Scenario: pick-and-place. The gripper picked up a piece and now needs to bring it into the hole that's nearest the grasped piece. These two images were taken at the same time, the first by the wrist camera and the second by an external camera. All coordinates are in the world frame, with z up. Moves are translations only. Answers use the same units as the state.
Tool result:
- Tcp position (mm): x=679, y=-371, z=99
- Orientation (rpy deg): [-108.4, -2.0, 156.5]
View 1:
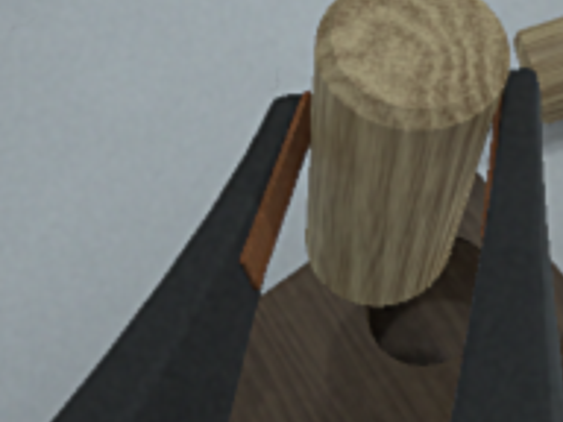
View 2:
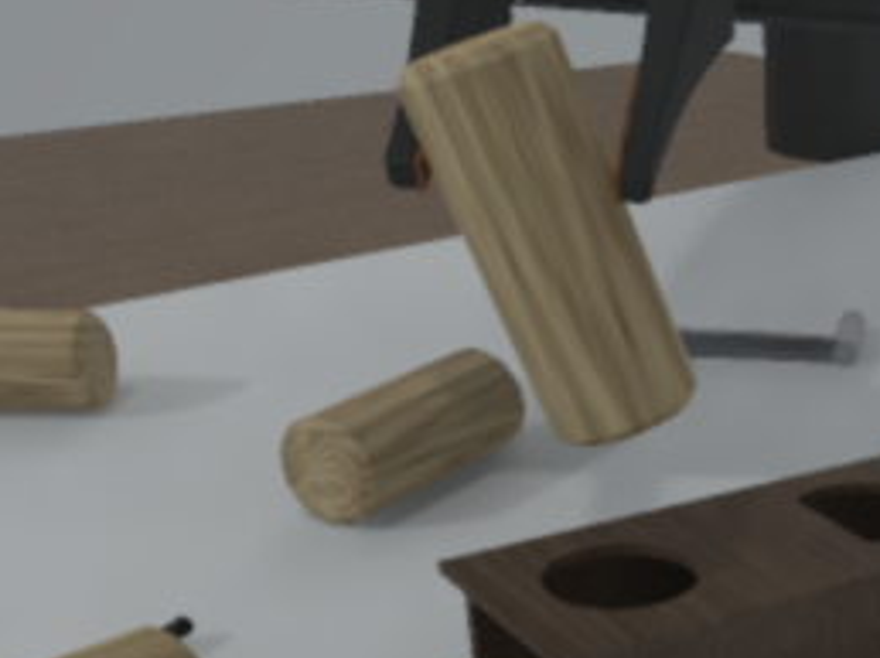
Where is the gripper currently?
x=679, y=-371, z=99
